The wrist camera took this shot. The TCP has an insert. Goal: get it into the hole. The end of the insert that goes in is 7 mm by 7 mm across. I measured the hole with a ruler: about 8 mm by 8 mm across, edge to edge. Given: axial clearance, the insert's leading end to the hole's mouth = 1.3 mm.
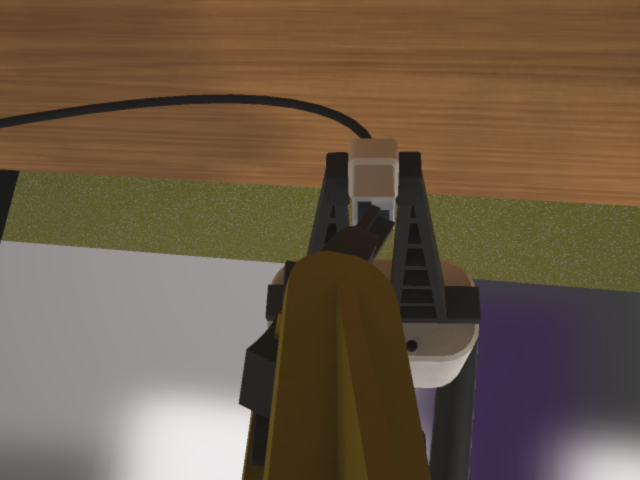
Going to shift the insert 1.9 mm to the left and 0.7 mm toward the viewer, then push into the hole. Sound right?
No. Tilt the insert's rear end 19.8° to the right and 4.9° away from the viewer, pivoting on its leading end. Roll it 12.6° anticlockwise, as seen from its rear end. Then make that move, and guide it straight in.

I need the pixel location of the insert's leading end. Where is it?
(381,220)

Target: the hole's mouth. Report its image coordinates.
(373,214)

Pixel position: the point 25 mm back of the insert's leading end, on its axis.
(343,277)

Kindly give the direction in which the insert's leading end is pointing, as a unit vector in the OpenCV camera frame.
[0.41, -0.53, 0.75]

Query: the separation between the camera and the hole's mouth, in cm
15.0 cm

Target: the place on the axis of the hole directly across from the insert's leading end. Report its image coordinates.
(373,217)

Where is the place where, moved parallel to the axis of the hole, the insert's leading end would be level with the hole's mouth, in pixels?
(381,216)

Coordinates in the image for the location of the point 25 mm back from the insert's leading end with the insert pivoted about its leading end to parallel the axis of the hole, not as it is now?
(382,289)
